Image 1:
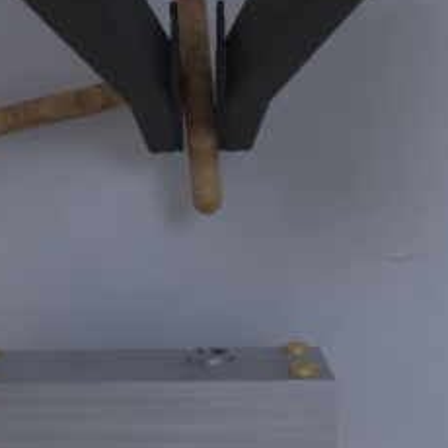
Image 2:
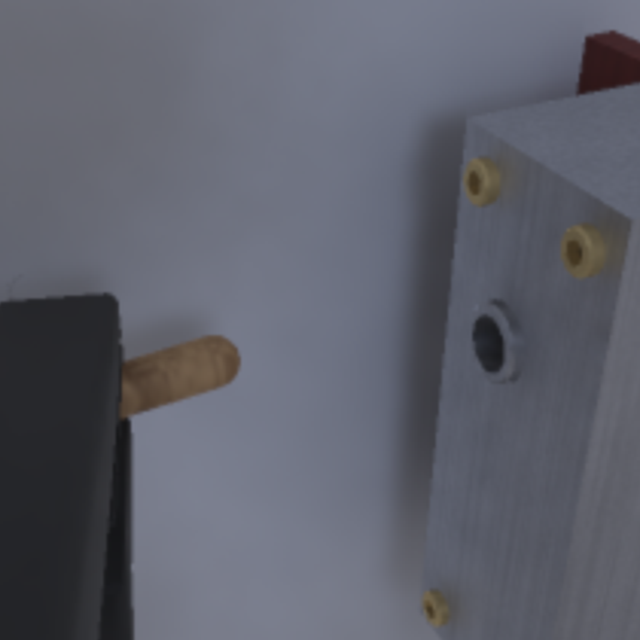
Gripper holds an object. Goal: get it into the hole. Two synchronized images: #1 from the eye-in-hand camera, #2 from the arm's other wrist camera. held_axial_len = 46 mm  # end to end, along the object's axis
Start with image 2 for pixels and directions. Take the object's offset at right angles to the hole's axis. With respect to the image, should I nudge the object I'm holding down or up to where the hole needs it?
down

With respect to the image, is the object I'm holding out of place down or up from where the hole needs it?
up

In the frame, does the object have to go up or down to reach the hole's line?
It has to go down in the frame.

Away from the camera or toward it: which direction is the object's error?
Away from the camera.

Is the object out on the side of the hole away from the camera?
Yes

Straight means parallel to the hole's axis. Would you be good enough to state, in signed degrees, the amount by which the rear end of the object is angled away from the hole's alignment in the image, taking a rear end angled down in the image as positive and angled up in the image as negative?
+4°

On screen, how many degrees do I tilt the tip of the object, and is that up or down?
4°, down
